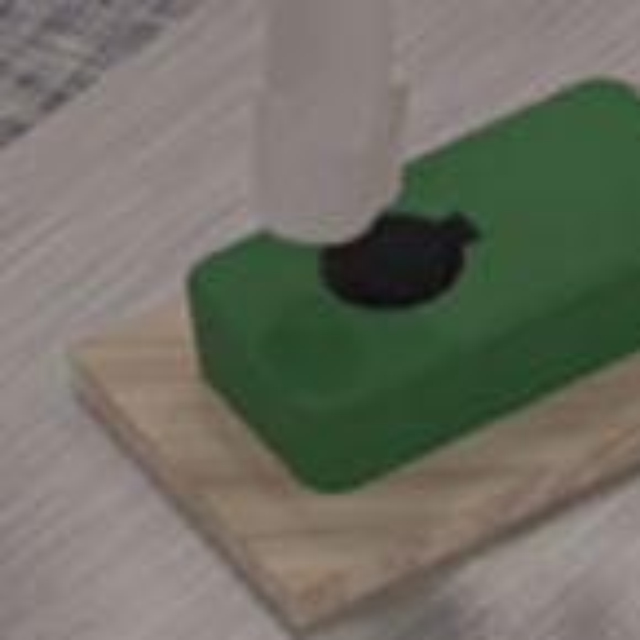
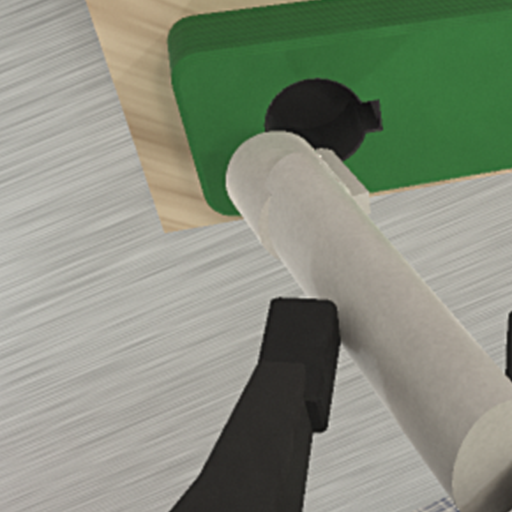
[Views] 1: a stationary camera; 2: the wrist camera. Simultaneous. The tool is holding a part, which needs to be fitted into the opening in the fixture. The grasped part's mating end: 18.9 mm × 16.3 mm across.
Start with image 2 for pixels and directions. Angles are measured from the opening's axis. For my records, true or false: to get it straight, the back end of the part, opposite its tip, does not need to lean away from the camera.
False
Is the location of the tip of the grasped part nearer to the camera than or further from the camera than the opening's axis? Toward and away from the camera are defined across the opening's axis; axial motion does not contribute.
Nearer
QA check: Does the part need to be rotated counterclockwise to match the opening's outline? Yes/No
Yes
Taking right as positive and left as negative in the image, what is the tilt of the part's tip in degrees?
-14°
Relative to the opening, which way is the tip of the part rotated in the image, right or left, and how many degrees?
Left, 14 degrees
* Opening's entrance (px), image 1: [391, 261]
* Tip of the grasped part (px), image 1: [310, 211]
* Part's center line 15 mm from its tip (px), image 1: [321, 101]
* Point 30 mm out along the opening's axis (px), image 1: [367, 66]
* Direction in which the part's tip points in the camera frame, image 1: [-0.14, 0.73, 0.66]
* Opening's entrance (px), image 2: [316, 125]
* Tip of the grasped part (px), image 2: [269, 171]
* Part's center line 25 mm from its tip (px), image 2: [328, 245]
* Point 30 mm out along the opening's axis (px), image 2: [345, 221]
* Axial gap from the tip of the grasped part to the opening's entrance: 12.7 mm
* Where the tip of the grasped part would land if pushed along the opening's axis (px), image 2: [261, 132]
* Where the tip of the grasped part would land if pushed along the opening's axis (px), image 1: [321, 292]
